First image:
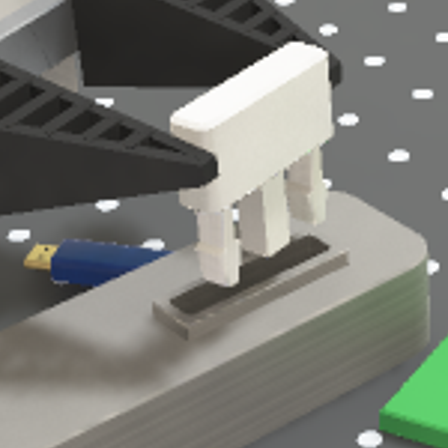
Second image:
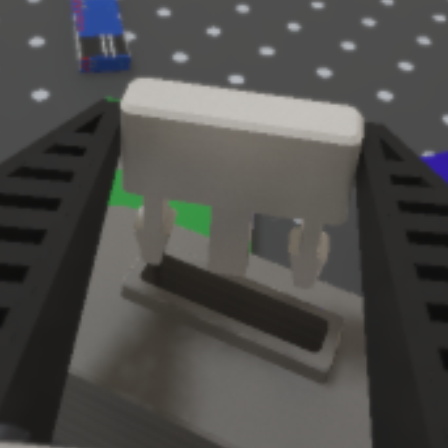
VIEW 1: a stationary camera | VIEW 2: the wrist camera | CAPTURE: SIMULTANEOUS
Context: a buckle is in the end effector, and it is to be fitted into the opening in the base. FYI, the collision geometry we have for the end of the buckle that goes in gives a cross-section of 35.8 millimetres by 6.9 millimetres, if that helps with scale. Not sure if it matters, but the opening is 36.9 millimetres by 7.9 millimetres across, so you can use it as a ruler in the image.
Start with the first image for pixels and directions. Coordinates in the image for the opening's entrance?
[251, 274]
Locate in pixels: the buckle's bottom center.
[266, 247]
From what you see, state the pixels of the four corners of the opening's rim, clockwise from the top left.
[166, 300], [309, 233], [333, 248], [189, 317]
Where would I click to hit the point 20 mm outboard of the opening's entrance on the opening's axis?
[243, 190]
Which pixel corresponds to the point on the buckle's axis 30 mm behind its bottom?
[253, 114]
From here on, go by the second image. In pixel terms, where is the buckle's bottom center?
[228, 261]
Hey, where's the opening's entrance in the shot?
[232, 299]
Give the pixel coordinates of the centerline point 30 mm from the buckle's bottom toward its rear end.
[239, 139]
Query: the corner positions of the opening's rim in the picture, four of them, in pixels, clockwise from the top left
[156, 250], [331, 321], [319, 355], [136, 278]
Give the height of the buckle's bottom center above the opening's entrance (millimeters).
6.4 mm
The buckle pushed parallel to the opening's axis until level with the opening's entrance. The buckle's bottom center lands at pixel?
[225, 285]
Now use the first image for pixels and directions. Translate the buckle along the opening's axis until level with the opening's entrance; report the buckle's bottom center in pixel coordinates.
[268, 274]
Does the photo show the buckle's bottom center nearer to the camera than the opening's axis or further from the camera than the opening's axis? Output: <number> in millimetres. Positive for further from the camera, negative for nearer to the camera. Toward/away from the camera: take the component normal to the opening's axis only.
-0.6
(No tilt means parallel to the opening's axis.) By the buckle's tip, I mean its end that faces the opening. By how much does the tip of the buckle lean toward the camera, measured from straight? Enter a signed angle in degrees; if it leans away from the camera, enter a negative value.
2°
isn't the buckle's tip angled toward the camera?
yes
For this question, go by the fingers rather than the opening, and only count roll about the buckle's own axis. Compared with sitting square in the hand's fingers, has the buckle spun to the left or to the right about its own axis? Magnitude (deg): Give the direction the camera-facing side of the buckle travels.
Left, 5 degrees
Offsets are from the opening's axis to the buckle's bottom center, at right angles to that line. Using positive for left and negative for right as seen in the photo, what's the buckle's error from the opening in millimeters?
-3.5 mm
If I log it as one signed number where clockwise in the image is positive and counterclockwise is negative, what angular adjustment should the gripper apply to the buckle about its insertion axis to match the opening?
15°
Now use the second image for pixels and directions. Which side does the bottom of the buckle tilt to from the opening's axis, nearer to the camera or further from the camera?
Further
